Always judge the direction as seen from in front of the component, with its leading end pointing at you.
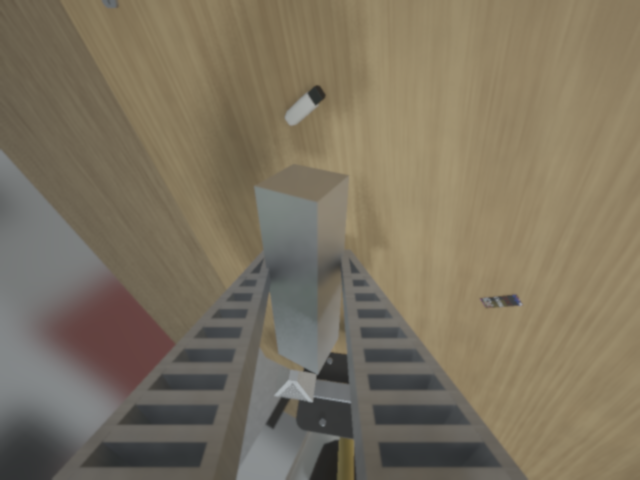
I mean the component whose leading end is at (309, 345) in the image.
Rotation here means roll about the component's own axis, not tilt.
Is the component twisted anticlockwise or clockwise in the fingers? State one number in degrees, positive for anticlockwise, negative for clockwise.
28

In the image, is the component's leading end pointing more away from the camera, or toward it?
Away
